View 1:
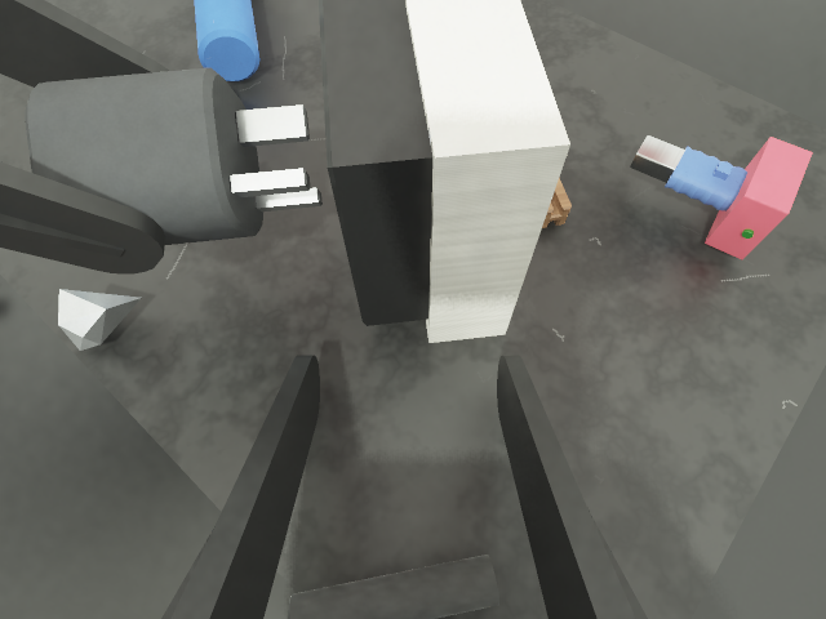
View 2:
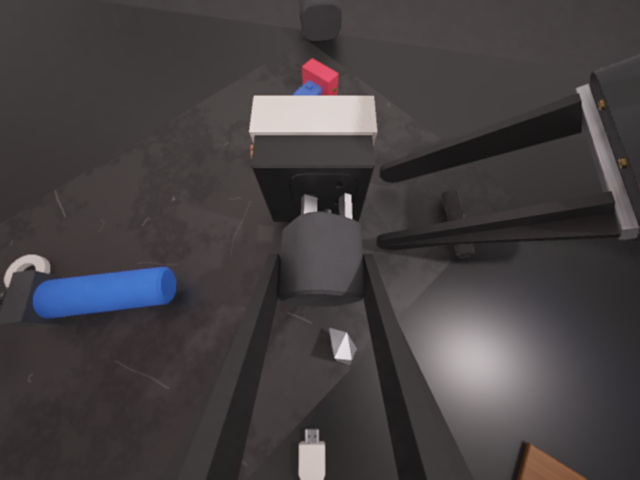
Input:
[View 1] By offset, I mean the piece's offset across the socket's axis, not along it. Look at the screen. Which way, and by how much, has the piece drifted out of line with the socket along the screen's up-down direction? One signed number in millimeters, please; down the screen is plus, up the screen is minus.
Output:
-5 mm
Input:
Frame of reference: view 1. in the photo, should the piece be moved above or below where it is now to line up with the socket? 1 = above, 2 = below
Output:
2
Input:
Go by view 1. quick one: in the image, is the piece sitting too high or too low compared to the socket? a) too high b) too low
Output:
a
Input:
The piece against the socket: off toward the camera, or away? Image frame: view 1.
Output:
toward the camera
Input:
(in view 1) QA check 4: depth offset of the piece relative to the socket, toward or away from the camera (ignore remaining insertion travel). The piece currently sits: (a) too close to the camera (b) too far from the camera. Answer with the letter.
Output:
a
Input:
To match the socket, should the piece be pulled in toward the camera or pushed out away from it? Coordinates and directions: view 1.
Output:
Pushed out
